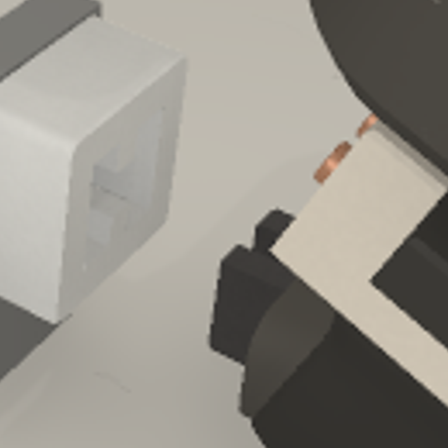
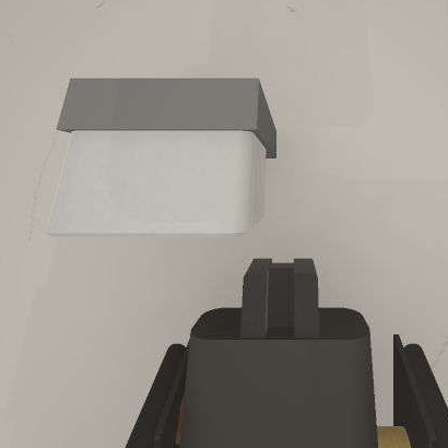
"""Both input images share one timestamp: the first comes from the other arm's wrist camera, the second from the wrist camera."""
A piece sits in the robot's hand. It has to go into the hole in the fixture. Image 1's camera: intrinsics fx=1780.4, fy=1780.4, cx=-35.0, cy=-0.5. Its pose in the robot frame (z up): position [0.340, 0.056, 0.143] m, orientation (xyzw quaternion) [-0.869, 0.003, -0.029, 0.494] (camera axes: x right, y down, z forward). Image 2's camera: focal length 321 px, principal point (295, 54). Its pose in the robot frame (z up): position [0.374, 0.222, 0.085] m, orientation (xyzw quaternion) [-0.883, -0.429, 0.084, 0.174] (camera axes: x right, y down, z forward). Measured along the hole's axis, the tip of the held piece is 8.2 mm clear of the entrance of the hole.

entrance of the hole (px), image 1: (123, 188)
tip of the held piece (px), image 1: (239, 276)
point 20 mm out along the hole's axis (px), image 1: (294, 266)
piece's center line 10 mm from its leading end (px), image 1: (319, 313)
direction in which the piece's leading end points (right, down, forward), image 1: [-0.81, -0.34, 0.49]
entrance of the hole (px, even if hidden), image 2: (177, 225)
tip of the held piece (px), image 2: (282, 265)
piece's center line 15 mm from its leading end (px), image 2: (280, 370)
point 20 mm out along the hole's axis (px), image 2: (154, 410)
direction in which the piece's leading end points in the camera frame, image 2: [0.00, -0.93, 0.38]
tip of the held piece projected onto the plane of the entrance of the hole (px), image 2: (282, 215)
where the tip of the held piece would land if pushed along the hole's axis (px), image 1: (177, 247)

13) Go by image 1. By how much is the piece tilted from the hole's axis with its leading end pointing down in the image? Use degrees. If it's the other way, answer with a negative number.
0

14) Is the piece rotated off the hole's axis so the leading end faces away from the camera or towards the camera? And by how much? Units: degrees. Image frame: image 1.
0°

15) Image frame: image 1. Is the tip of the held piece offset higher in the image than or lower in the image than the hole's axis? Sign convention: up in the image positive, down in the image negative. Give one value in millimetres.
-3.4

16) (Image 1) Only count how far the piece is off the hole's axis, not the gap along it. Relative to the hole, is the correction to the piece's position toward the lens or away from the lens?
Toward the lens

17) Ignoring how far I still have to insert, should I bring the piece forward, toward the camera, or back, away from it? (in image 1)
I should bring it forward.

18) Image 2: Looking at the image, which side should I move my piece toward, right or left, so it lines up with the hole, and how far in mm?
Left, 17.3 mm
